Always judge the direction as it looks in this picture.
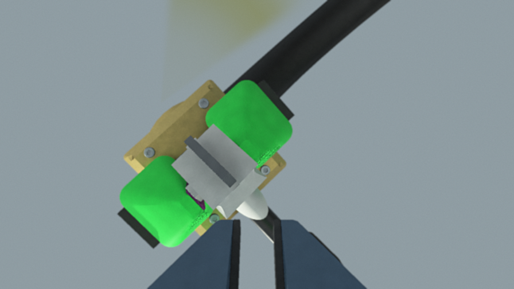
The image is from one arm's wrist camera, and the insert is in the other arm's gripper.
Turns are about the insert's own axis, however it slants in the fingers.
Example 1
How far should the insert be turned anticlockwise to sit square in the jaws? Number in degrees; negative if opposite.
-2
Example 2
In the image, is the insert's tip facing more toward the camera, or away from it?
toward
